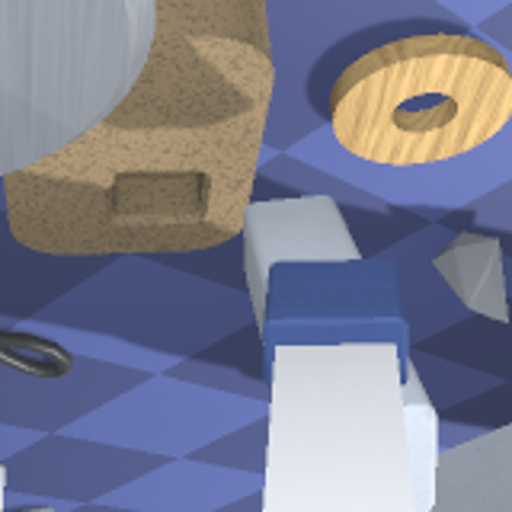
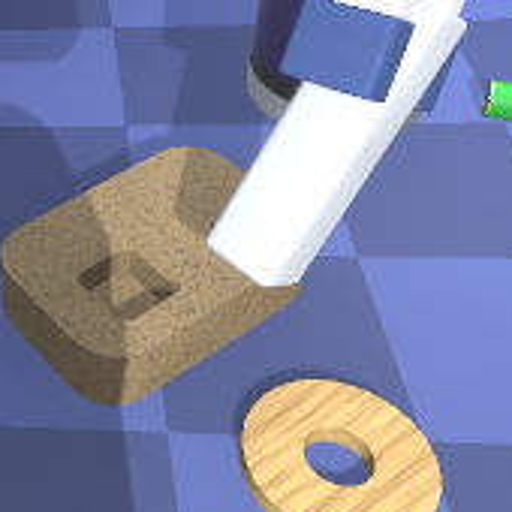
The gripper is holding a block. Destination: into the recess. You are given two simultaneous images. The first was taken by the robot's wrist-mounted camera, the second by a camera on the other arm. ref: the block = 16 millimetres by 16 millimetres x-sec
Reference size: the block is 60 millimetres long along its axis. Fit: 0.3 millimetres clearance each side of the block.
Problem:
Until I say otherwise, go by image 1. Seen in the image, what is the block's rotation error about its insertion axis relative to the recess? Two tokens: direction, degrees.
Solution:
anticlockwise 5
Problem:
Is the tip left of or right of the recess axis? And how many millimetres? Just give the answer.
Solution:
Right, 23.0 mm
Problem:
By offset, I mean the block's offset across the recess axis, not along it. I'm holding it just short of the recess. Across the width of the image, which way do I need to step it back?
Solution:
To the left.
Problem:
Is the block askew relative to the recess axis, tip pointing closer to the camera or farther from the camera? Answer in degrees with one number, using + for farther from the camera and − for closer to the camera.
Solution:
34
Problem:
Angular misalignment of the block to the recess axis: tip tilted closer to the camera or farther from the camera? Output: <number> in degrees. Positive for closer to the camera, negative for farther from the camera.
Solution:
-34
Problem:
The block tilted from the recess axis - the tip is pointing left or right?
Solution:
Left
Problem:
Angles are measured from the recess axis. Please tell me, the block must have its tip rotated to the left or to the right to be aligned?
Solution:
To the right.
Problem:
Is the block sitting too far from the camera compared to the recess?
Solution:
No
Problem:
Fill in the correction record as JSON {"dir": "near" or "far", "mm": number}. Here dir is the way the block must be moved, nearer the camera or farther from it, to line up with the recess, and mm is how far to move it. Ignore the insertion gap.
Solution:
{"dir": "far", "mm": 9.7}
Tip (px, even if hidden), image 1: x=289, y=238
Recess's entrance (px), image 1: x=157, y=198
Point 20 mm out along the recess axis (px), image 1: x=160, y=297
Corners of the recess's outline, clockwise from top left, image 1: x=113, y=175, x=205, y=173, x=199, y=220, x=112, y=222
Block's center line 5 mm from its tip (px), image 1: x=294, y=252
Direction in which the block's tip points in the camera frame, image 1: [-0.19, -0.28, 0.94]
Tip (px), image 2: x=249, y=264
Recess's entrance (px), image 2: x=125, y=279
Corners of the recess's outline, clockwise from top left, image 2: x=72, y=273, x=128, y=242, x=179, y=285, x=122, y=320
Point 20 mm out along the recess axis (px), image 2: x=130, y=216
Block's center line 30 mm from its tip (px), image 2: x=328, y=139
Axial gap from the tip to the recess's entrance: 16.2 mm
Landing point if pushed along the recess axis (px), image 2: x=238, y=315
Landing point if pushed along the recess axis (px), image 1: x=280, y=160
